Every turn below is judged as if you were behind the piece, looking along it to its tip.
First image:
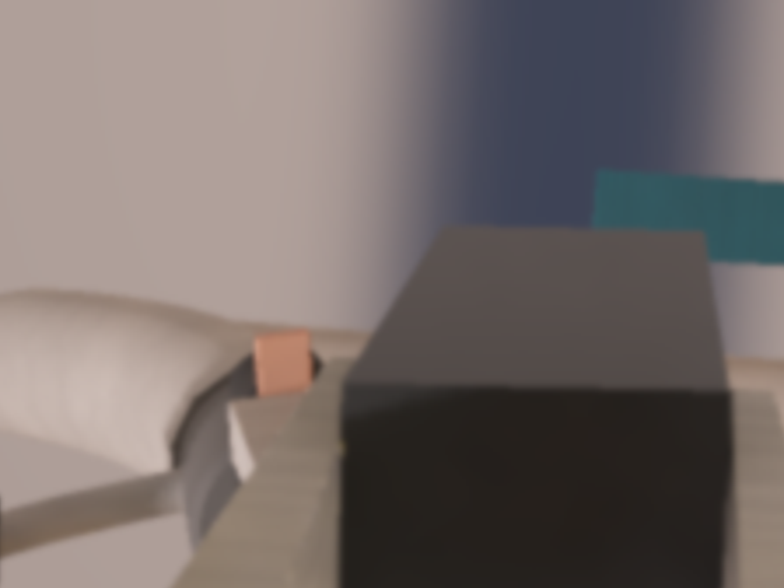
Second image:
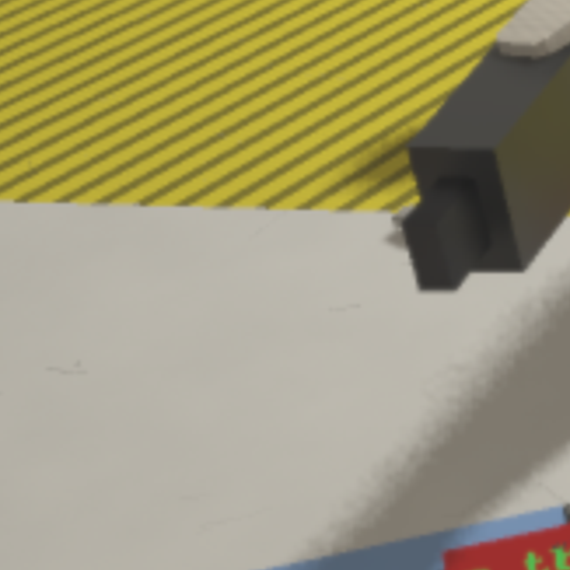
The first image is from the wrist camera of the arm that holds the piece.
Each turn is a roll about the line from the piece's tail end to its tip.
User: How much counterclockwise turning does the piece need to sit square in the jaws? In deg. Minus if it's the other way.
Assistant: -3
